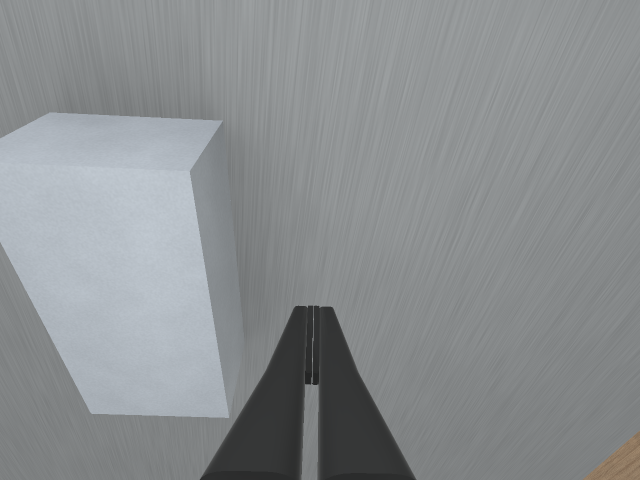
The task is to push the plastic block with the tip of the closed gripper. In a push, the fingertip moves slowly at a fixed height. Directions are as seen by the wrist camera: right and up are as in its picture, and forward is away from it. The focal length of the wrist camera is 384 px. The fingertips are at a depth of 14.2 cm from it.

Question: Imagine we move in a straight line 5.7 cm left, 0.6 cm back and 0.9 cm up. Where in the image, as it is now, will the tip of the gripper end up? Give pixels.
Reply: (153, 290)

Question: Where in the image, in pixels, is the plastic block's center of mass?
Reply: (149, 282)

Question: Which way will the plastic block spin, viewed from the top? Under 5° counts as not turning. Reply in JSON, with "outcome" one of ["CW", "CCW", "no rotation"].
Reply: {"outcome": "no rotation"}

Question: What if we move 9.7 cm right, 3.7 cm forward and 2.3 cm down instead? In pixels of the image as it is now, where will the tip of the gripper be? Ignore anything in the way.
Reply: (523, 345)

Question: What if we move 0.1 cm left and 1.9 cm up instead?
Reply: (310, 261)

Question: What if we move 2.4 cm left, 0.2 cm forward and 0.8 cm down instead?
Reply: (250, 332)

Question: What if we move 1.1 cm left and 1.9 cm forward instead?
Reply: (287, 303)

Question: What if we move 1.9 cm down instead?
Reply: (313, 362)
